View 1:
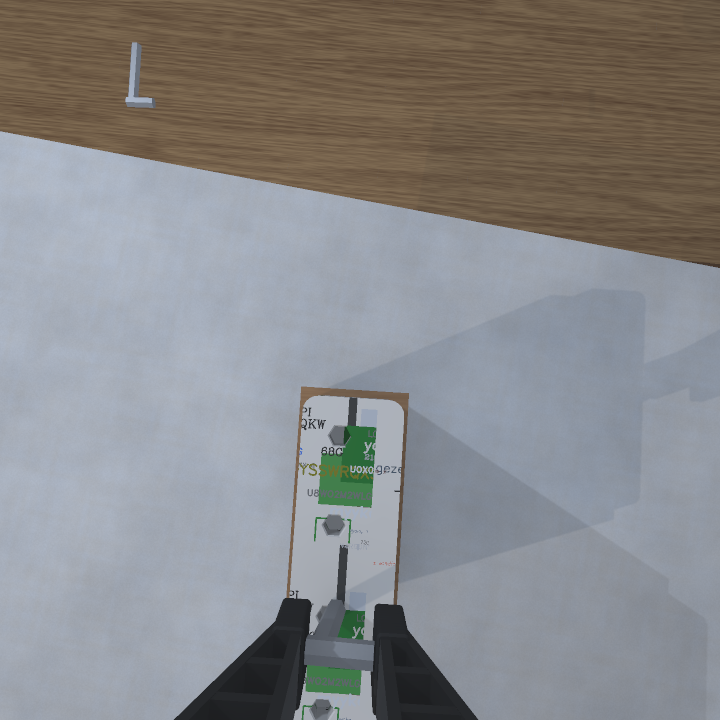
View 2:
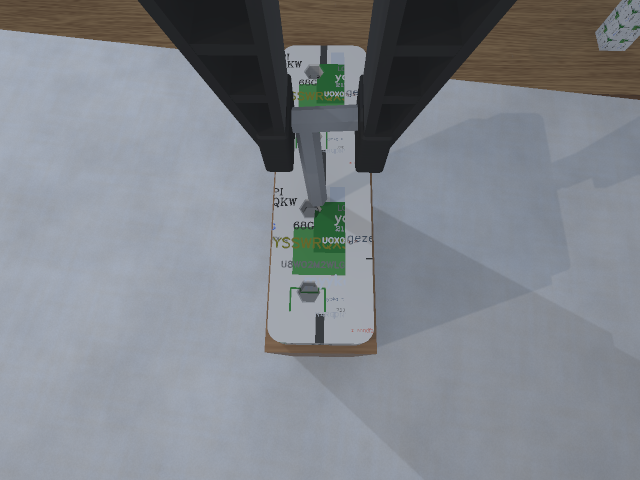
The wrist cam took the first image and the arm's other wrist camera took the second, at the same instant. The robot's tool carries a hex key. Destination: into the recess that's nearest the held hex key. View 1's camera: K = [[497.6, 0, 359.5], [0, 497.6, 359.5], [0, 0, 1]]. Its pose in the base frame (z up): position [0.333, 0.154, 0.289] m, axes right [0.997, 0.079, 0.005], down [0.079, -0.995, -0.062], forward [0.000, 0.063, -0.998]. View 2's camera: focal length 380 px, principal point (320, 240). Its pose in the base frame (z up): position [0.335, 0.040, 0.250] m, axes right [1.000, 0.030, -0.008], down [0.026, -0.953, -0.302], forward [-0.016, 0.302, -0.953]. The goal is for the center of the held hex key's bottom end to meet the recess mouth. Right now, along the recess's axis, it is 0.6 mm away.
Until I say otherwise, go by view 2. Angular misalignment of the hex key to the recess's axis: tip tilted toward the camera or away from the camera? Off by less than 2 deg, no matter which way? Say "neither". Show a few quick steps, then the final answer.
If it were straight, the hex key would be seen about 24° from end-on
It's seen about 33° from end-on
Its back end leans 33 - 24 = 9° away from the camera, so its tip points toward the camera
Final answer: toward
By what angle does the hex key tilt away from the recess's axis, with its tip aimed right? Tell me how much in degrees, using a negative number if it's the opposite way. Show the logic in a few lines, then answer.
Tip at (317, 199)
30 mm back along its center line: (307, 135)
If it were straight, that would be at (316, 150)
The difference has a component of 7.6 px left
At about 4.02 px/mm, that's 7.6 / 4.02 = 1.9 mm
Its back end leans asin(1.9 / 30) = 4° that way, so its tip points right
Final answer: 4
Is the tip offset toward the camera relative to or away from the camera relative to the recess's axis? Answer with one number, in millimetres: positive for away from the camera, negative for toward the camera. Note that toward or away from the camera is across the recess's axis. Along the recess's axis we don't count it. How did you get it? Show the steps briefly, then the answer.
View 2: tip at (317, 199), recess at (311, 208)
View 1: tip at (335, 608), recess at (328, 617)
Let g be the gap along the axis, d the offset away from view 2's camera, and s the offset to the right in view 2
s ≈ 2.4 mm
In view 2 it looks 2.6 mm out along the axis: 0.38 g + 0.92 d - 0.02 s = 2.6
In view 1 it looks -2.5 mm out along the axis: 0.41 g - 0.91 d - 0.12 s = -2.5
Solving: g = 0.5 mm, d = 2.7 mm
Final answer: 2.7
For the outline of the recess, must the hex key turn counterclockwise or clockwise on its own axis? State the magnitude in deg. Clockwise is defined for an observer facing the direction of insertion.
0 deg
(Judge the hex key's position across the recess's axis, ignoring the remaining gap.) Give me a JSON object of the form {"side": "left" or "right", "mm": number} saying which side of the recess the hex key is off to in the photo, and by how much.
{"side": "right", "mm": 2.4}
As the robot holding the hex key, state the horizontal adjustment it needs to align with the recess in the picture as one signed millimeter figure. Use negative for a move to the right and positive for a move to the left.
+2.4 mm
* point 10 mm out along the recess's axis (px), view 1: (326, 633)
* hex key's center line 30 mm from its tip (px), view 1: (322, 642)
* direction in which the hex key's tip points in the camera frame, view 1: [0.06, 0.22, 0.97]
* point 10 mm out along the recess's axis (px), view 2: (310, 195)
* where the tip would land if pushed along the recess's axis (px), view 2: (317, 200)
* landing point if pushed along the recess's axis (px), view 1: (336, 608)
